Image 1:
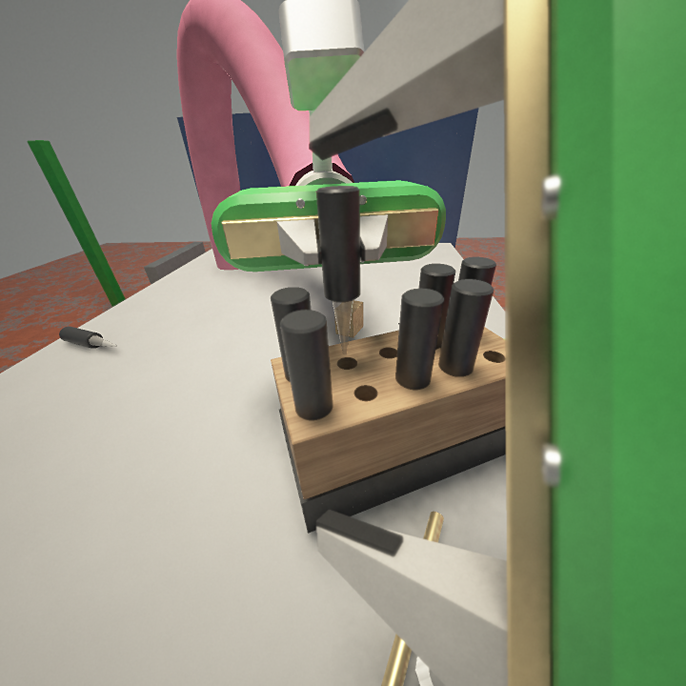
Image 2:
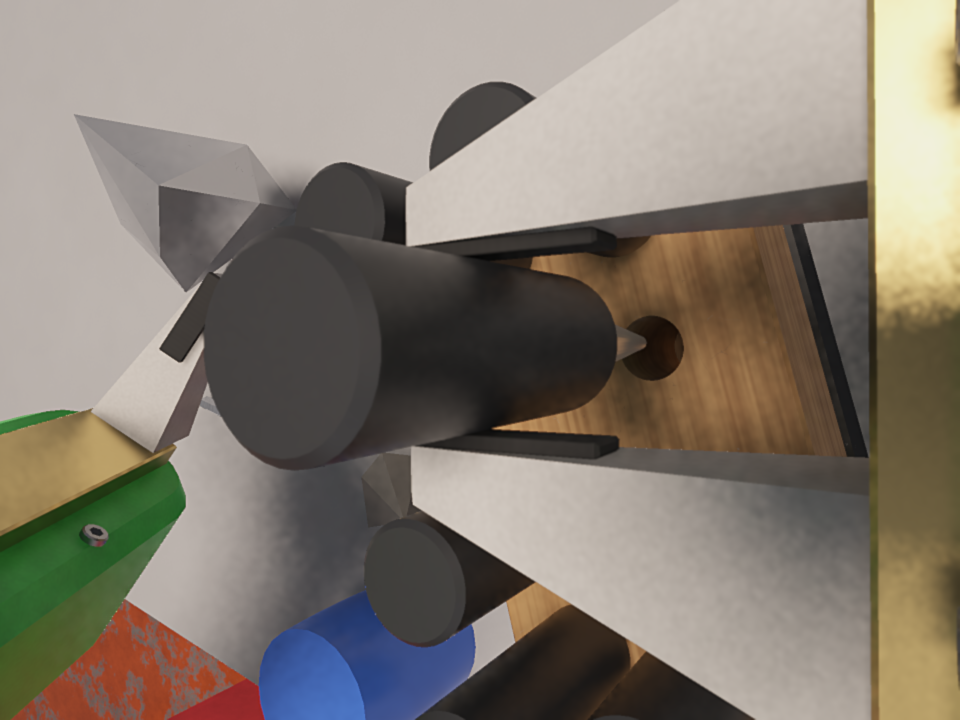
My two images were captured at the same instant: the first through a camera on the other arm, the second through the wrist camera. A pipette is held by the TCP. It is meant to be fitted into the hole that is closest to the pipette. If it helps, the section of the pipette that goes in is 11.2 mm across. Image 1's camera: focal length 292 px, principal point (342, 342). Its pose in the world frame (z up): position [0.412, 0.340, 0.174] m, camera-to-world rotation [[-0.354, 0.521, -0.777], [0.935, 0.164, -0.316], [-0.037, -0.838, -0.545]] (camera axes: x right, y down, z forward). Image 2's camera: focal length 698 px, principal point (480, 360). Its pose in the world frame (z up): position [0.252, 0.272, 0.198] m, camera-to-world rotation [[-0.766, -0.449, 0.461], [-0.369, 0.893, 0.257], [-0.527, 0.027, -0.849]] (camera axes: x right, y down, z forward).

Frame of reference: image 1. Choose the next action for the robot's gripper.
Move the pipette 1.1 mm to the right. Then slide it straight in.
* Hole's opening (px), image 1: (347, 363)
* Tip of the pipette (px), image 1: (344, 353)
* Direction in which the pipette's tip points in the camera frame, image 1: [0.04, 0.84, 0.53]
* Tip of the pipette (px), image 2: (640, 342)
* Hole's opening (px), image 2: (651, 348)
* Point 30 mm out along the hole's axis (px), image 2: (585, 350)
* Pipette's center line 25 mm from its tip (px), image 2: (584, 343)
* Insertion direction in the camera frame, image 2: [0.53, -0.03, 0.85]
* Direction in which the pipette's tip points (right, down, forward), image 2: [0.52, -0.03, 0.86]
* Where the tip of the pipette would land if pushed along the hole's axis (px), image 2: (651, 342)
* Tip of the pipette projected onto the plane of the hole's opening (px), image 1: (345, 363)
